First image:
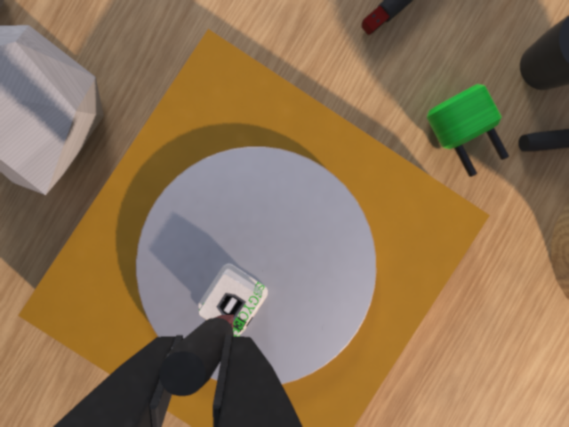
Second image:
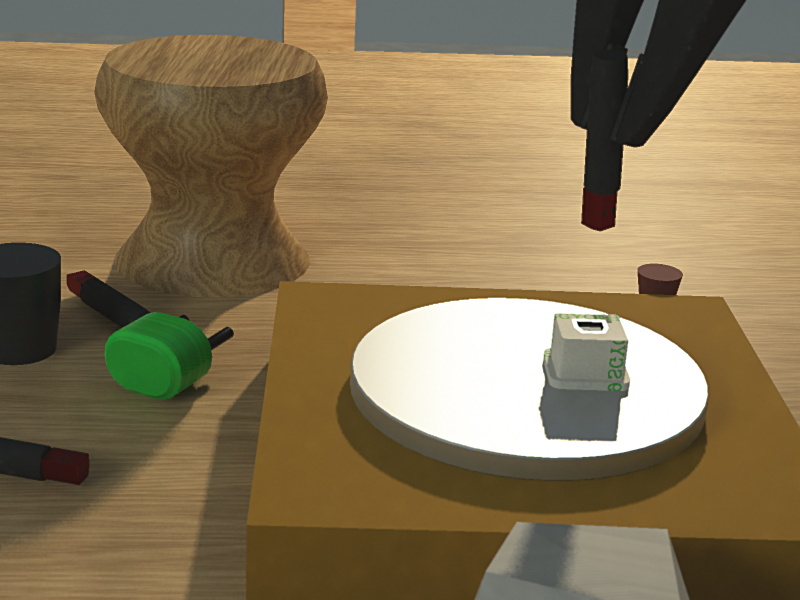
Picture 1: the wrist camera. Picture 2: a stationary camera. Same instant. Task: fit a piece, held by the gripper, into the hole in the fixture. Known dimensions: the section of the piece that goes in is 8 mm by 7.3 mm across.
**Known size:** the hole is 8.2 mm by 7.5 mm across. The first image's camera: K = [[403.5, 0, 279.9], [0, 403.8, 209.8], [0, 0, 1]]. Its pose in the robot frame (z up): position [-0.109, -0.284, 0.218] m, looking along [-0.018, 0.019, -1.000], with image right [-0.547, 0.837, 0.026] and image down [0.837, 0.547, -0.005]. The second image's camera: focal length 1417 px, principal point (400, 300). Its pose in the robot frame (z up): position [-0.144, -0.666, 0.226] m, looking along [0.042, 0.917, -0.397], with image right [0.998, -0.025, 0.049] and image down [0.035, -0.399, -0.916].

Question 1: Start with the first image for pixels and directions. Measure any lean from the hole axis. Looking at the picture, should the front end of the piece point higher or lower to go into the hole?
higher

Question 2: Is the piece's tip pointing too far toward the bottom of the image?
Yes

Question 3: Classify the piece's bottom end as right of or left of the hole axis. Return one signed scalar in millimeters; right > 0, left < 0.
1

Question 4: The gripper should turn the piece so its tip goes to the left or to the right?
So the tip goes to the left.

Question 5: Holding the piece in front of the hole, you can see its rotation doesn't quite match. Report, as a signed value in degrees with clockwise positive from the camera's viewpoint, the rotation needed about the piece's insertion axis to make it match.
+32.6 degrees
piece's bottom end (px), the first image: (222, 327)
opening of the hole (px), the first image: (230, 305)
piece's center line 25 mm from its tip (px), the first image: (208, 343)
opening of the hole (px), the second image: (590, 326)
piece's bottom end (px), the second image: (599, 225)
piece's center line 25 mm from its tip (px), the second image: (604, 146)
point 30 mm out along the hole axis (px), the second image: (601, 233)
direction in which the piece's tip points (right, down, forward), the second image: [0.01, 0.88, 0.48]
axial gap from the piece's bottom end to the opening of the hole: 33 mm
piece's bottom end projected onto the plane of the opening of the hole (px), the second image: (588, 325)
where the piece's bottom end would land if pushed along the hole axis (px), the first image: (231, 304)

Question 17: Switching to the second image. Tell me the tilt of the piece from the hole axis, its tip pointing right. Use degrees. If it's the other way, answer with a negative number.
2.4

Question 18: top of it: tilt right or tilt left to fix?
right
